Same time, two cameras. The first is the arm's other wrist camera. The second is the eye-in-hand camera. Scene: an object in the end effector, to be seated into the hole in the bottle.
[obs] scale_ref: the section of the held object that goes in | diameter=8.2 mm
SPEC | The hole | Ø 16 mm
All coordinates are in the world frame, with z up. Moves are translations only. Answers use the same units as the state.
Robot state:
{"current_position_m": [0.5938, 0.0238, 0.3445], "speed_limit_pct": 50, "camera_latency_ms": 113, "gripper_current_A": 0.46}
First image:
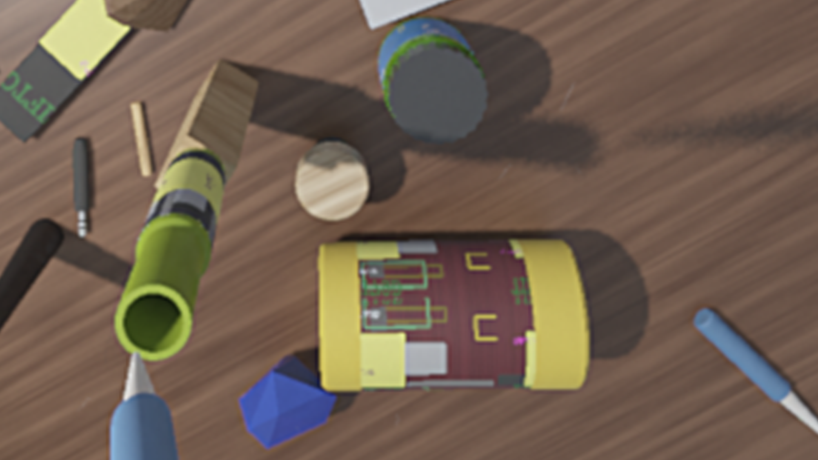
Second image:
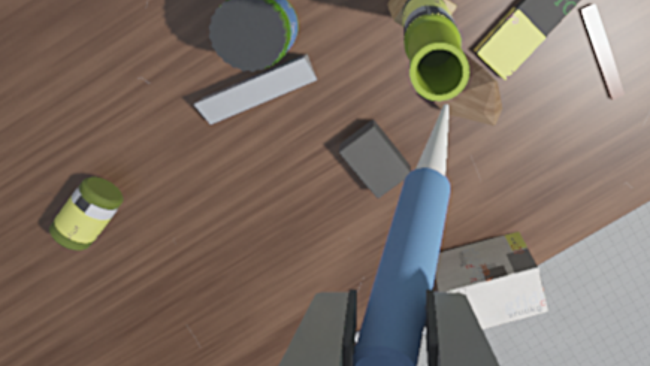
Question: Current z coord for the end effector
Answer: 0.3445

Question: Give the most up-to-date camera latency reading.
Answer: 113 ms
